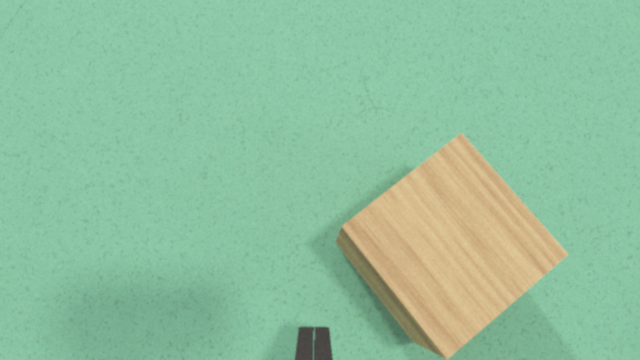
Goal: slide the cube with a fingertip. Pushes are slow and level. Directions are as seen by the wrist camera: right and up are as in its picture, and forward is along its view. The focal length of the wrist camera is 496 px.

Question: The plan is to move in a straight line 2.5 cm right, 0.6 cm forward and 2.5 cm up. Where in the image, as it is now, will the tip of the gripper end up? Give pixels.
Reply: (385, 258)

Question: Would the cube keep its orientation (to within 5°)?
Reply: No.
